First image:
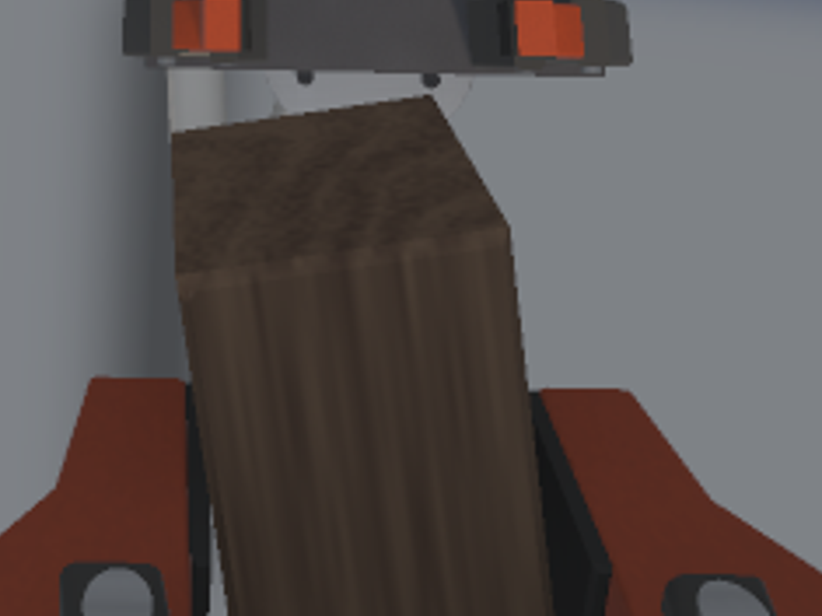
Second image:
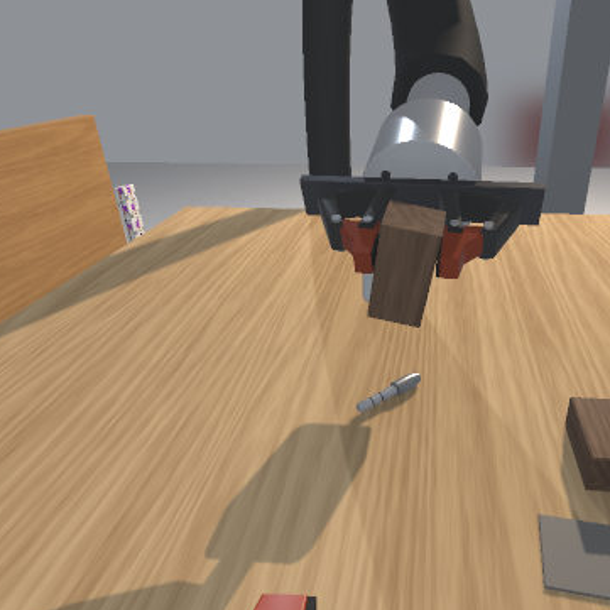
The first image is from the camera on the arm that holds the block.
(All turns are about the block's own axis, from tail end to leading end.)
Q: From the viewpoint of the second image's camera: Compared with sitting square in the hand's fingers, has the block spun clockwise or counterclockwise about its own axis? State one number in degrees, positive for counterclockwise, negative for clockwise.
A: -11
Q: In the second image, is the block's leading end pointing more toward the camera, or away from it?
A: toward
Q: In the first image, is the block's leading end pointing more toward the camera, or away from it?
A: away
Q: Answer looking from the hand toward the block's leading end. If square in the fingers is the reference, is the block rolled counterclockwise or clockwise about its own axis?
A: counterclockwise
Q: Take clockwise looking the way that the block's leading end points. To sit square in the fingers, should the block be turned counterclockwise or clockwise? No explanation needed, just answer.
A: clockwise
